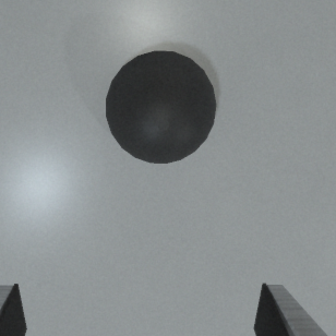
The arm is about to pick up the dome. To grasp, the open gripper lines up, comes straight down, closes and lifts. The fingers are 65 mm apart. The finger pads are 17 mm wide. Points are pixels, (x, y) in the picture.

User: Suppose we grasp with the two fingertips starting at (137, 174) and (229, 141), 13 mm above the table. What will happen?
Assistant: It slips out as the fingers close.
